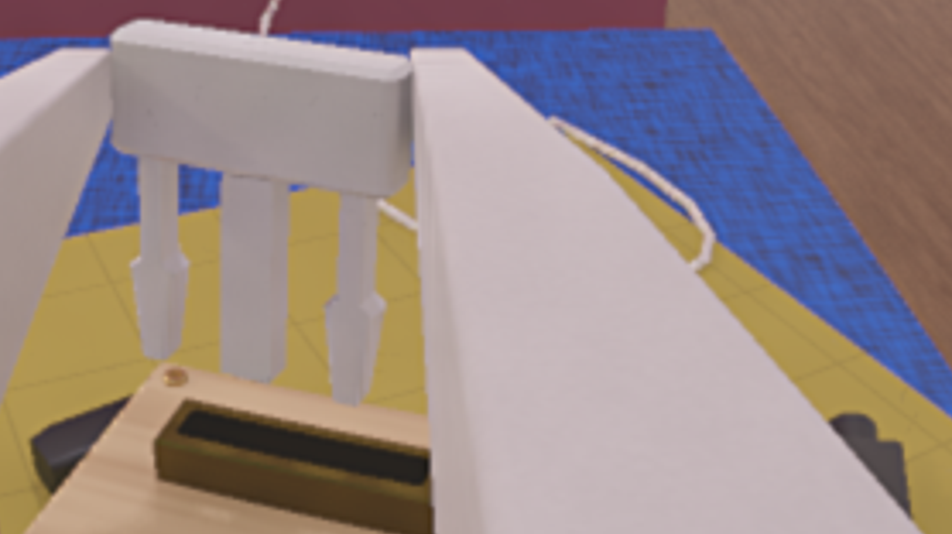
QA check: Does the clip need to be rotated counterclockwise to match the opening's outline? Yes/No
Yes
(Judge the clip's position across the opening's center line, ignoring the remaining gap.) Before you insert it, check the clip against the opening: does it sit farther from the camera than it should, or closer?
Farther
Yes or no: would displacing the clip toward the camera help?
Yes
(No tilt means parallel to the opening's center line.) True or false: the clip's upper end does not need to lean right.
true
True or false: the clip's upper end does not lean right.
false
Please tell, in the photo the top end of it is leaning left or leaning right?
right
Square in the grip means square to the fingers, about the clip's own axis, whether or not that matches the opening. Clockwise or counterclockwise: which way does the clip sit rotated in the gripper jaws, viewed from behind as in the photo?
Clockwise
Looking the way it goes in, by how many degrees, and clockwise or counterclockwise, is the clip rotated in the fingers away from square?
It's rotated 21° clockwise away from square.
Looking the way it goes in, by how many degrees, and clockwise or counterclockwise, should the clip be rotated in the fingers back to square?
It should be rotated 21° counterclockwise back to square.
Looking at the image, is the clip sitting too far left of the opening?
Yes
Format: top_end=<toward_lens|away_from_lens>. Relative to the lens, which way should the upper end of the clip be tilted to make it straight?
top_end=toward_lens
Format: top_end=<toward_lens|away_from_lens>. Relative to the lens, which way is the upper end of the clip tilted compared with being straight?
top_end=away_from_lens
